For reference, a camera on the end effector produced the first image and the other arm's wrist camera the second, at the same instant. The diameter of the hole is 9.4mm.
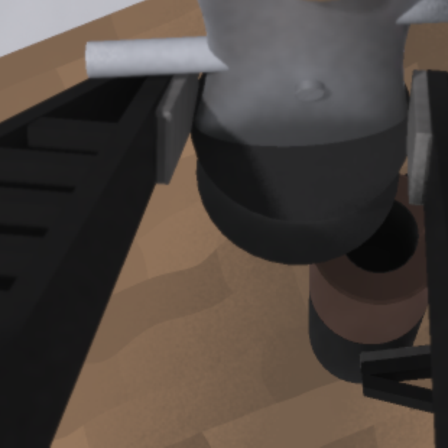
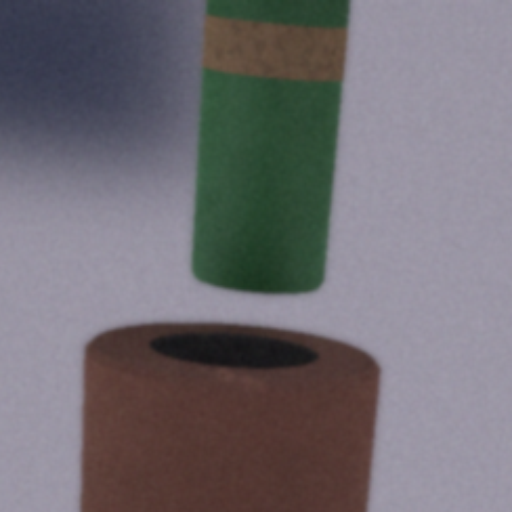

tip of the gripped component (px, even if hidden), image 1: [293, 229]
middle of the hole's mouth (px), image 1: [379, 233]
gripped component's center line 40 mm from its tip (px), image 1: [306, 68]
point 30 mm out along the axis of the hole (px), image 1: [397, 131]
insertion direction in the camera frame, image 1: [-0.06, 0.51, 0.86]
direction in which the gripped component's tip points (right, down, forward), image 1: [-0.09, 0.52, 0.85]
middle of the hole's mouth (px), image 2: [234, 349]
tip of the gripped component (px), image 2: [257, 280]
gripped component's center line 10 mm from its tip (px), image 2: [269, 113]
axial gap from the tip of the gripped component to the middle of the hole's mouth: 0.0024 m
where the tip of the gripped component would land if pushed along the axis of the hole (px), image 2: [254, 318]
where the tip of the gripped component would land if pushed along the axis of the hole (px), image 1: [293, 236]
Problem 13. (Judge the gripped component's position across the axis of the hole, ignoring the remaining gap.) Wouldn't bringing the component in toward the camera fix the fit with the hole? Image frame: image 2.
Yes
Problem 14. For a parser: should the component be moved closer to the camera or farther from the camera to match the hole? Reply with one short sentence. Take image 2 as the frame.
It should be moved closer to the camera.
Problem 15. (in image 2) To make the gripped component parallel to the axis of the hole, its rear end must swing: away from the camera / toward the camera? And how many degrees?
away, 2°
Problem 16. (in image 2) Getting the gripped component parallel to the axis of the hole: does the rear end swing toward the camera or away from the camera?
away
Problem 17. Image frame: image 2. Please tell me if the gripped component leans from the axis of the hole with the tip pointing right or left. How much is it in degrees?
left, 1°
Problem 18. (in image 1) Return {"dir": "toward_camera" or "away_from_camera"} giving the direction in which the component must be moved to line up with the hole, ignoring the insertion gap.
{"dir": "away_from_camera"}
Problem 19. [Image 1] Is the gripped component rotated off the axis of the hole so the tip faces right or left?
left
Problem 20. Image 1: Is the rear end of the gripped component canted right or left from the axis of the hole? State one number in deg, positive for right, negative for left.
2
